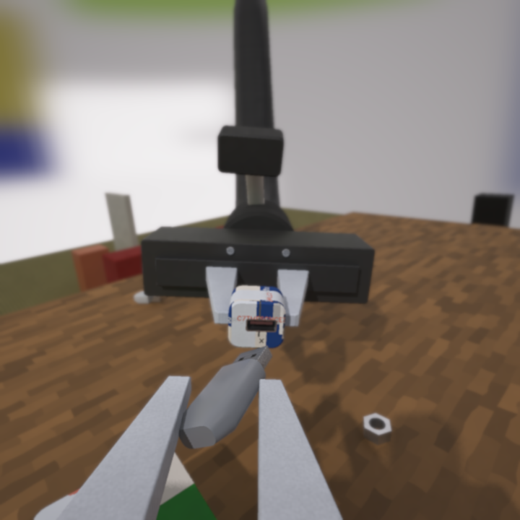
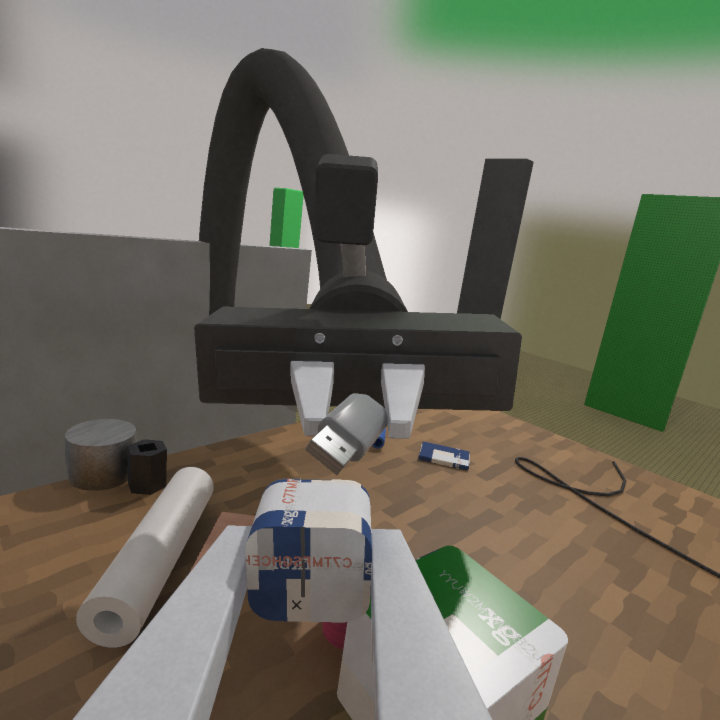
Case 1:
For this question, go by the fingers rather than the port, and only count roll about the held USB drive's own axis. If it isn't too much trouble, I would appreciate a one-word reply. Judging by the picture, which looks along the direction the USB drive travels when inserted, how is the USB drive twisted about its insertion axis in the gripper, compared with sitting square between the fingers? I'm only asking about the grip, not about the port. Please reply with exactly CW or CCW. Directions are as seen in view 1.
CCW

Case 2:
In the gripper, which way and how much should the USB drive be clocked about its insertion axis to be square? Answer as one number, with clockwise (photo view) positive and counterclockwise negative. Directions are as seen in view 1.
30°

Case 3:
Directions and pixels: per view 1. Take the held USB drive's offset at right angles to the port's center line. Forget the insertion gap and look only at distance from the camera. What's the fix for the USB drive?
Move it away from the camera.

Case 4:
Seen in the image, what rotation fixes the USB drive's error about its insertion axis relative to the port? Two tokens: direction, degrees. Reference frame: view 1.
clockwise 30

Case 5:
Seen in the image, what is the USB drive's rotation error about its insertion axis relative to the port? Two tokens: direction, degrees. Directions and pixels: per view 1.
anticlockwise 30

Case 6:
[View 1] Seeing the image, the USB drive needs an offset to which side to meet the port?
The right

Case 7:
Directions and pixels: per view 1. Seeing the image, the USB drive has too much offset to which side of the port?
The left

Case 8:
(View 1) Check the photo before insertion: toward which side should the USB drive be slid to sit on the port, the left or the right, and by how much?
The right, 2 mm

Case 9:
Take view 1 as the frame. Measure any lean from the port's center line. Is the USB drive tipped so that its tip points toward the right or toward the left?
Its tip points toward the right.
